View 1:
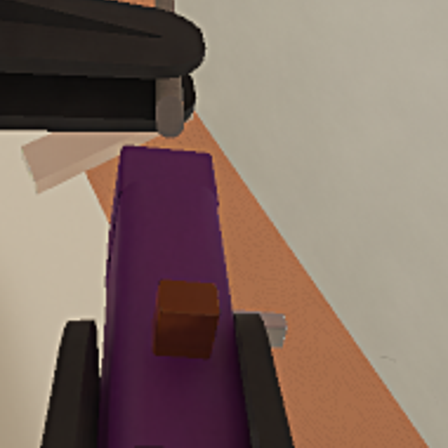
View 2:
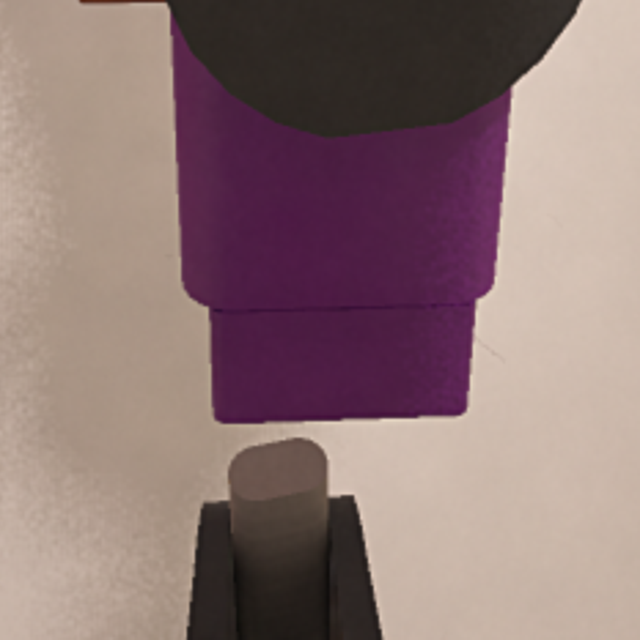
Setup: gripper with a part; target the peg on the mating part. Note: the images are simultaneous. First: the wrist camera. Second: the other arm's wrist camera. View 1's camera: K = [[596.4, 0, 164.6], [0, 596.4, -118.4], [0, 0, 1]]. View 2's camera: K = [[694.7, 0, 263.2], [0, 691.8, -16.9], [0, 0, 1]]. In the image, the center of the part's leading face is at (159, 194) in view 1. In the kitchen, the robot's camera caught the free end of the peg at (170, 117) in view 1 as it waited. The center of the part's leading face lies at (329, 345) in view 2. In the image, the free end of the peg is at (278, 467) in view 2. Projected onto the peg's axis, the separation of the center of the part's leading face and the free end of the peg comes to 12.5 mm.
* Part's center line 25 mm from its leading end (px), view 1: (165, 387)
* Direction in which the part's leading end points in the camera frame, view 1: [-0.03, -0.27, 0.96]
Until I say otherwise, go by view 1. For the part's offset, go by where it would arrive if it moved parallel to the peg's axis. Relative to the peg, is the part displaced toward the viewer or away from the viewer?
Away from the viewer
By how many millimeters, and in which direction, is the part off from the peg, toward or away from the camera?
4 mm away from the camera
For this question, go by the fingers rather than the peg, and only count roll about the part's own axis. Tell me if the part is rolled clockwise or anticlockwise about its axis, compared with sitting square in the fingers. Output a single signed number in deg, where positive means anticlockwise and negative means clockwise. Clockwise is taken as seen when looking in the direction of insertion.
-9
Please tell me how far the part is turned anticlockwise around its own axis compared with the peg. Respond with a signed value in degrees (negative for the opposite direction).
-9
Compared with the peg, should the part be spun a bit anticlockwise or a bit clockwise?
anticlockwise
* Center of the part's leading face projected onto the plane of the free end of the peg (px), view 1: (158, 136)
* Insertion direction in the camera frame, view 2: [0.03, 0.96, 0.27]
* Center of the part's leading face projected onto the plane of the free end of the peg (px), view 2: (330, 482)
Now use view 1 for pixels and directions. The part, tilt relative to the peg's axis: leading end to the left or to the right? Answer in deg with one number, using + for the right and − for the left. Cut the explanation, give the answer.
0
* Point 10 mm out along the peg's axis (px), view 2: (275, 361)
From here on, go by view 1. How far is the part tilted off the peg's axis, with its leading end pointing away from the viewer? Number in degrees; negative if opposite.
-1
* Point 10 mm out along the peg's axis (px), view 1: (172, 160)
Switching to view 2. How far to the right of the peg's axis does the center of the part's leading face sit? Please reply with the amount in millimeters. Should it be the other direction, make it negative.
4
